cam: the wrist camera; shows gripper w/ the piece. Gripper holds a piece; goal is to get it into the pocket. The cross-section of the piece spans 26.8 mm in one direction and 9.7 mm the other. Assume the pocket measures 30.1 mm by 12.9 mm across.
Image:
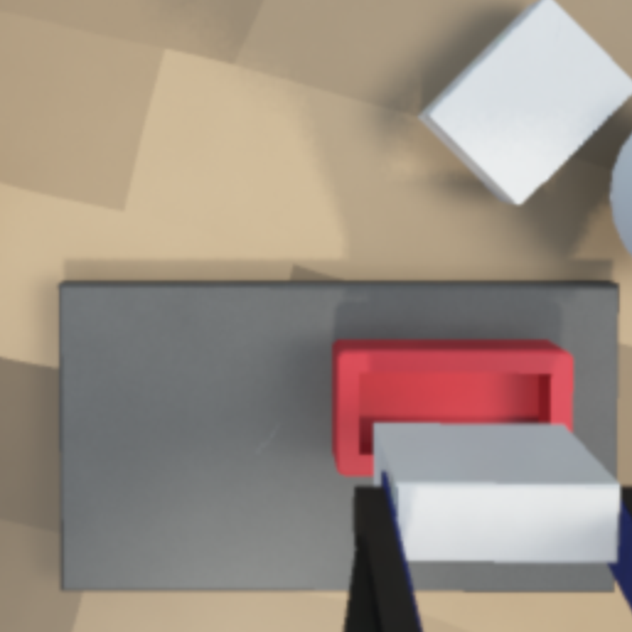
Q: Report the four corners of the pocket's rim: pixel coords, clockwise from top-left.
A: [358, 372], [551, 373], [550, 455], [358, 454]
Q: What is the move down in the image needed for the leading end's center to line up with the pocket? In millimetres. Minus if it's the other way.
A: -2.4
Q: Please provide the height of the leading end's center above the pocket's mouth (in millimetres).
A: 12.1
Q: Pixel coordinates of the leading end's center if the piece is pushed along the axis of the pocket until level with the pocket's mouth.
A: [448, 429]
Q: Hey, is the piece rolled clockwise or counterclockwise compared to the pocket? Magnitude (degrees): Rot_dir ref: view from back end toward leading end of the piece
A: 0°
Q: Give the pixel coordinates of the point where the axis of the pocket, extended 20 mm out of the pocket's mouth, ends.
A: [488, 457]
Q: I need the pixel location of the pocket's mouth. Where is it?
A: [454, 414]
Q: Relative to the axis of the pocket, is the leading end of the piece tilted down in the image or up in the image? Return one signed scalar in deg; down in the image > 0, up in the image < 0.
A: -3
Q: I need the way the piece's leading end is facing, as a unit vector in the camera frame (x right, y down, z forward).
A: [0.02, -0.09, 1.00]
